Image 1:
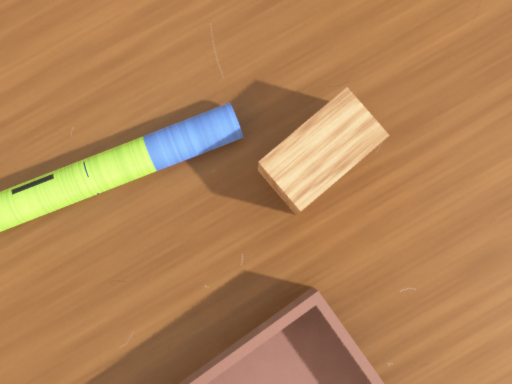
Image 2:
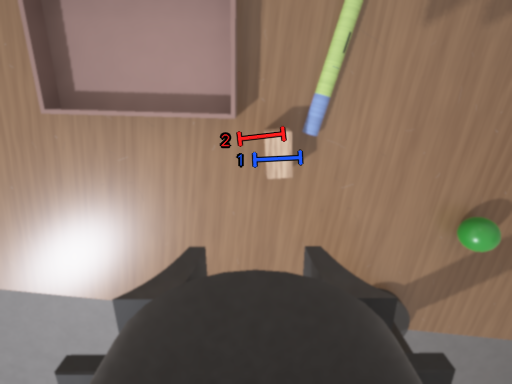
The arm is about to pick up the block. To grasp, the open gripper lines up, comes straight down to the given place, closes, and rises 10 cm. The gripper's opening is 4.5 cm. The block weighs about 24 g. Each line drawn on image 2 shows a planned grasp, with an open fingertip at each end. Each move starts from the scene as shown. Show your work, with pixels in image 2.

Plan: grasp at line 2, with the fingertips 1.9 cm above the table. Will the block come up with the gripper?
Open fingertips: (239, 138) and (283, 133)
Way in: a finger hits the block at (289, 131).
Answer: No

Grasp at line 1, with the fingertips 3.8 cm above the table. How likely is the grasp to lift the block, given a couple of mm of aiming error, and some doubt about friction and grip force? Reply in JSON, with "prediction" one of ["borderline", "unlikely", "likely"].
Open fingertips: (254, 159) and (300, 157)
Way in: clear.
Between the pads: nothing. They close 0.5 cm short of it.
Answer: {"prediction": "unlikely"}
